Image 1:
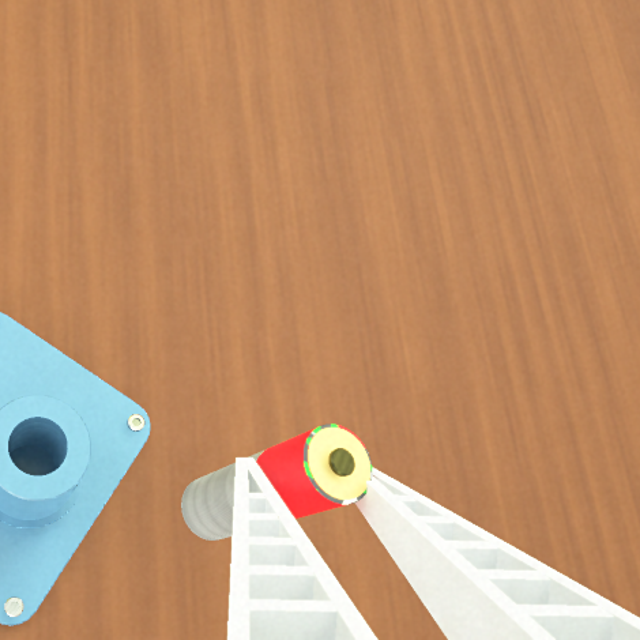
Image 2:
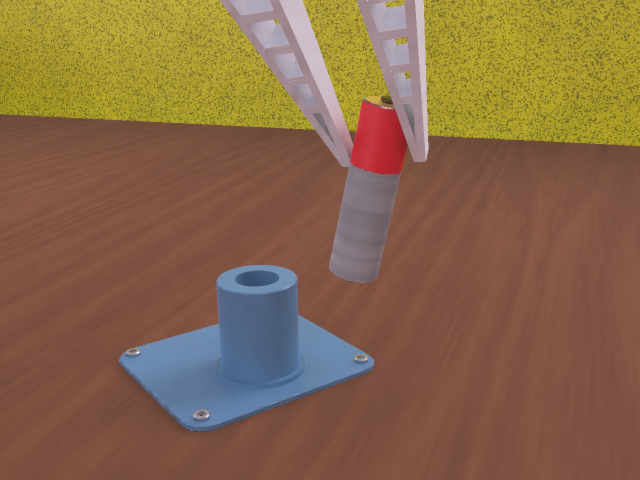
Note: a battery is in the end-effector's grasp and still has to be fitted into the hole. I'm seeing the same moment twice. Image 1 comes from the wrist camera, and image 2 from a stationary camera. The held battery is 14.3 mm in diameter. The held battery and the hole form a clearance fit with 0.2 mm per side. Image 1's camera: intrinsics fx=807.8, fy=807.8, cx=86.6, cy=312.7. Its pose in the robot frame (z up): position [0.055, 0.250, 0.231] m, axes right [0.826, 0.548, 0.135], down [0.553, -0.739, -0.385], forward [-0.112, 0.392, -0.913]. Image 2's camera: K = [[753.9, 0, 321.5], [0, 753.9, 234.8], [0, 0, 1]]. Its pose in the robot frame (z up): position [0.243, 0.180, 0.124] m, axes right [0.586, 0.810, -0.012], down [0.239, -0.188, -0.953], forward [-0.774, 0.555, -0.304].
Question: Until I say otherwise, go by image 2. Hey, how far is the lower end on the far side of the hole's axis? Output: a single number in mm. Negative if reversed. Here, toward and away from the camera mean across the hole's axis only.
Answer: -30

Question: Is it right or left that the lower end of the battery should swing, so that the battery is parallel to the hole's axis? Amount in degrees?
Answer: Right, 11°

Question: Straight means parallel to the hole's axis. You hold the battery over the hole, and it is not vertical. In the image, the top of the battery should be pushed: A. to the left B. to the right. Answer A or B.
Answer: A

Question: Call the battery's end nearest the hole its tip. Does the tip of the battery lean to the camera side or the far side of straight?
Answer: It leans to the far side, by 4°.

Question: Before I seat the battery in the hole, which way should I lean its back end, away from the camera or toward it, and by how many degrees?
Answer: Away from the camera, by 4 degrees.

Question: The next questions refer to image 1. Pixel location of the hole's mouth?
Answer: (37, 446)

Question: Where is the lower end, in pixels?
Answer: (208, 508)

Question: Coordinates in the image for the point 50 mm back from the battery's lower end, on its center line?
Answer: (339, 463)

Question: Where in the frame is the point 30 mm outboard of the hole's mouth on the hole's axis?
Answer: (49, 412)

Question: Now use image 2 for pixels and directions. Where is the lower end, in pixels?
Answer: (353, 272)

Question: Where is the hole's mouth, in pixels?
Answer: (257, 278)

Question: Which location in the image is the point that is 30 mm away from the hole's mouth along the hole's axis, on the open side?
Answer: (253, 189)

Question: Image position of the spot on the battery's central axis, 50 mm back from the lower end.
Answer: (389, 102)

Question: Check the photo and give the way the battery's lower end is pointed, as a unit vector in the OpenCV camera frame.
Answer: [-0.18, 0.92, 0.36]

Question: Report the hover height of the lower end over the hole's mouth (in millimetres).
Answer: 13 mm

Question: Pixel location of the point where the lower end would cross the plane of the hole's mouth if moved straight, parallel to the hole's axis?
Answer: (353, 312)

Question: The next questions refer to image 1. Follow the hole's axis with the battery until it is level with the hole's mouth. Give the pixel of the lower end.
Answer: (194, 517)
